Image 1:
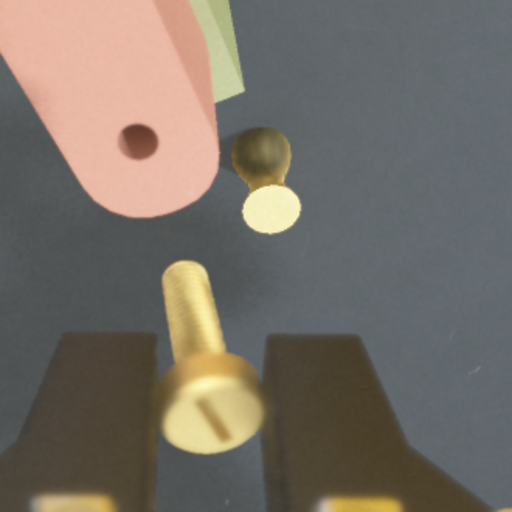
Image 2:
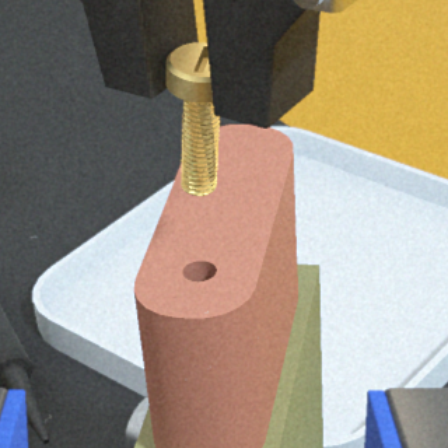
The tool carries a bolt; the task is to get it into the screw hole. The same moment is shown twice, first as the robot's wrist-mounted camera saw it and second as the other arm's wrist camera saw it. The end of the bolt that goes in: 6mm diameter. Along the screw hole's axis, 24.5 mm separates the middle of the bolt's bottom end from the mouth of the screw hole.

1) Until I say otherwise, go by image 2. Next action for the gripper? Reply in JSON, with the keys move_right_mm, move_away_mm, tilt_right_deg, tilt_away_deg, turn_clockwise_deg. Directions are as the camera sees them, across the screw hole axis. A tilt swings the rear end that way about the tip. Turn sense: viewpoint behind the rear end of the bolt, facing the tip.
{"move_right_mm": -1.2, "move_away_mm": 9.3, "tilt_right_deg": -6, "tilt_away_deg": 4, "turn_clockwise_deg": 0}
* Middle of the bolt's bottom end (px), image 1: [184, 278]
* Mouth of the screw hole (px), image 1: [138, 142]
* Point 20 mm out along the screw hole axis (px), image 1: [132, 217]
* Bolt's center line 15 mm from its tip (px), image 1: [201, 359]
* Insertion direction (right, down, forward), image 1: [-0.03, -0.60, 0.80]
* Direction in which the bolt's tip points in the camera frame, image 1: [-0.14, -0.59, 0.80]
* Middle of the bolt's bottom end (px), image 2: [198, 186]
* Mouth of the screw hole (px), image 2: [199, 271]
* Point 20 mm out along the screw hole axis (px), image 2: [191, 179]
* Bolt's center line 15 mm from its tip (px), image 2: [201, 109]
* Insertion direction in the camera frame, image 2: [0.08, 0.79, 0.61]
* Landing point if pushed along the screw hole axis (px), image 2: [209, 302]
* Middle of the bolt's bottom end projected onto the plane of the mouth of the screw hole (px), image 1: [182, 179]
